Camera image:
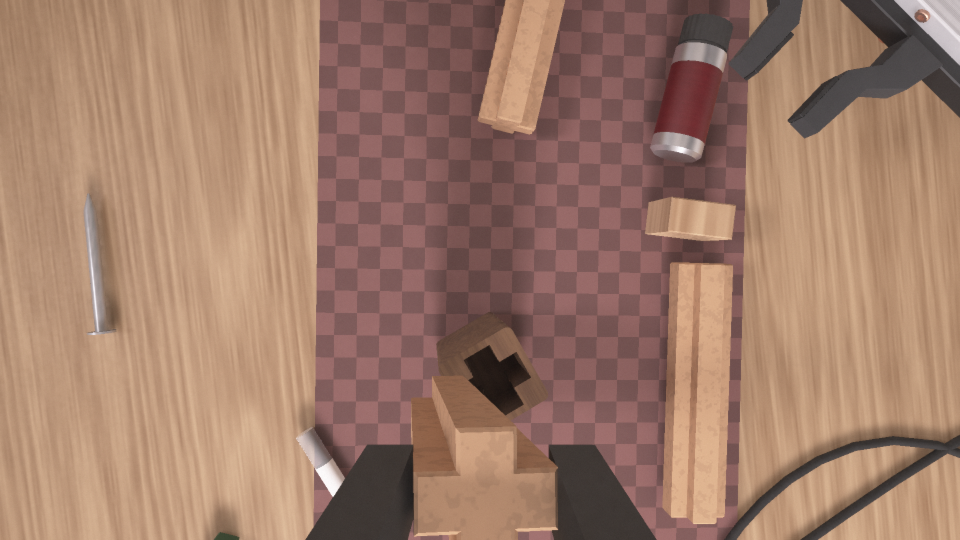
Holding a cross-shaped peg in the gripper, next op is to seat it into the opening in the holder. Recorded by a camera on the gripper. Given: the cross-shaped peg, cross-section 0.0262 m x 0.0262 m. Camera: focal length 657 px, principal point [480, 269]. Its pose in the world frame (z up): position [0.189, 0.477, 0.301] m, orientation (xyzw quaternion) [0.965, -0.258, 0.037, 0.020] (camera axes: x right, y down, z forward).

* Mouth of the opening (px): [493, 382]
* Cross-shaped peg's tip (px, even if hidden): [447, 412]
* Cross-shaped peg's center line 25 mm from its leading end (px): [452, 422]
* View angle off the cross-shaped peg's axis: 8.3°
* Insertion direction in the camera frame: [-0.08, -0.02, 1.00]
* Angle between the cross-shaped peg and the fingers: 7.9°
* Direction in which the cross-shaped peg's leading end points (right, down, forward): [-0.11, 0.08, 0.99]
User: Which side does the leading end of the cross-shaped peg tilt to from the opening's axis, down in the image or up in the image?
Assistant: Down
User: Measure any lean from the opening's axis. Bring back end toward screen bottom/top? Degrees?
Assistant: Toward screen bottom, 5.8°
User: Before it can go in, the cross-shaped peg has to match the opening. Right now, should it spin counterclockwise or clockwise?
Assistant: counterclockwise
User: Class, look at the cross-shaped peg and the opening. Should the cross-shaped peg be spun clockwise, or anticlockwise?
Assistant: anticlockwise
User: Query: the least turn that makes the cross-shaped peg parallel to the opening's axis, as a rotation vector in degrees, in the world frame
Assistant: [4, -4, 0]
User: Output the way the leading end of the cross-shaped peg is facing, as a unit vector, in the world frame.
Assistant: [-0.08, -0.07, -0.99]
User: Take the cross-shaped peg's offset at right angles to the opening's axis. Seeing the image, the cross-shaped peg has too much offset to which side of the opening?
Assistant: The left
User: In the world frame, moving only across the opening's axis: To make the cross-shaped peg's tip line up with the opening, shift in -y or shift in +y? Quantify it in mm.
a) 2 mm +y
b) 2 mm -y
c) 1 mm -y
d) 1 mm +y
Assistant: b
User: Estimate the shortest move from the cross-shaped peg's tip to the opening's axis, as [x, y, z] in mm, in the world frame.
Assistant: [19.7, -1.7, 0.0]
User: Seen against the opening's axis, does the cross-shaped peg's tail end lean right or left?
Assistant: Right
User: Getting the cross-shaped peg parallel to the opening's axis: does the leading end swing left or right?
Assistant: Right
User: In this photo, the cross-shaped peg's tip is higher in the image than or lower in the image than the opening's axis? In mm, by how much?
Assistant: 8 mm lower
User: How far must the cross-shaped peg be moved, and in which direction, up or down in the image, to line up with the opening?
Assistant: 8 mm up
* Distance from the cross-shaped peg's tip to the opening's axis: 20 mm
